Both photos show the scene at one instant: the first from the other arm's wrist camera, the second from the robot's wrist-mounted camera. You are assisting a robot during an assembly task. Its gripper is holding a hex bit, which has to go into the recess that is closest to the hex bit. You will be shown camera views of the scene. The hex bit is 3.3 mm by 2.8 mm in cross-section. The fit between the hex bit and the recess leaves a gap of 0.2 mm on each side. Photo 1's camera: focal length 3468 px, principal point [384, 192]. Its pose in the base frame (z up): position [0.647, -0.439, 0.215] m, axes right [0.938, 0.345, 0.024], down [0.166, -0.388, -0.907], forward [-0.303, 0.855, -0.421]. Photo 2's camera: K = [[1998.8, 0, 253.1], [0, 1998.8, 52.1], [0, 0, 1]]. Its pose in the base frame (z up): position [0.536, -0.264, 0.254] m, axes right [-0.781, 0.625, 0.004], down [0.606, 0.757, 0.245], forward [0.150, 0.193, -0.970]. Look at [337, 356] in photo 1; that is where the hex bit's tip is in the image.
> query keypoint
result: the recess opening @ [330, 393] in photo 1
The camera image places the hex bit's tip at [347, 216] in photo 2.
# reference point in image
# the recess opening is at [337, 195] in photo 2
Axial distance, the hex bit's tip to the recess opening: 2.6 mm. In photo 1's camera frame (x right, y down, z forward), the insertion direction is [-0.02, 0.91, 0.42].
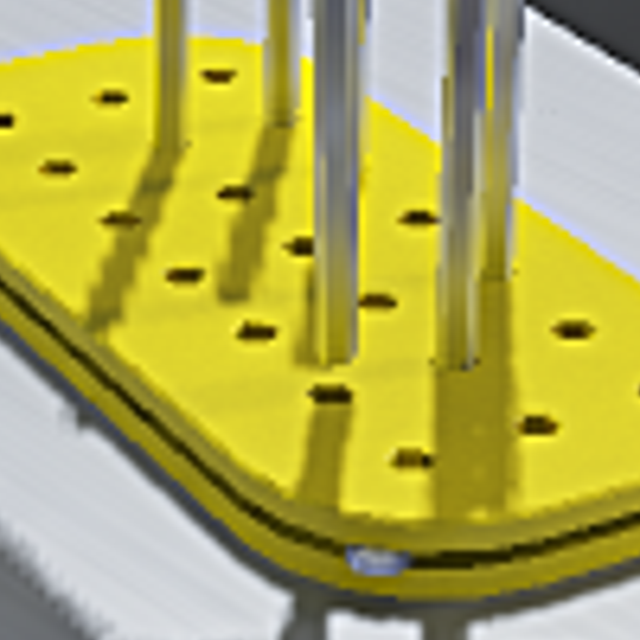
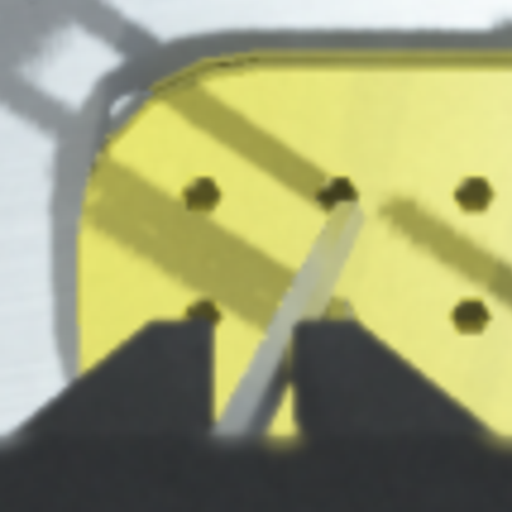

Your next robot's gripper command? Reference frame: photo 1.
Swing the hex bit's tail end 11 degrees to the far side, pivoting on its tip. Shift the hex bit 0.5 mm left and 1.3 mm to the near side. Then push it straight in.
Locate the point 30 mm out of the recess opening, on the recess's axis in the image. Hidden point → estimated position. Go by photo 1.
[337, 36]
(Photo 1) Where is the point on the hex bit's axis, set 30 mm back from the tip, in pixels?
[334, 34]
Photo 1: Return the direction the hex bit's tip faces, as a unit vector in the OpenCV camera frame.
[0.00, 0.81, 0.59]
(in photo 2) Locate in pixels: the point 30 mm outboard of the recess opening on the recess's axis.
[355, 323]
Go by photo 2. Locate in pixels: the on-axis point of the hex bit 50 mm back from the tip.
[265, 382]
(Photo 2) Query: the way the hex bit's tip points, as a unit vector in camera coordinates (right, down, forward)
[0.15, -0.13, 0.98]
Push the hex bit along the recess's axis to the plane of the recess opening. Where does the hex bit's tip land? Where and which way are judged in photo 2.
[346, 206]
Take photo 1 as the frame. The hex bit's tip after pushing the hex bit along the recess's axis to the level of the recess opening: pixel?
[337, 386]
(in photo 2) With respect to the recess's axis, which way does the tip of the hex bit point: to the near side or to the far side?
Far side
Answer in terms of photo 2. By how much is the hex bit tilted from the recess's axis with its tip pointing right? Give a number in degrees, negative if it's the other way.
8
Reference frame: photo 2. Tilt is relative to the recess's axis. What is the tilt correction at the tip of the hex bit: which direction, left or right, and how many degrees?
Left, 8°
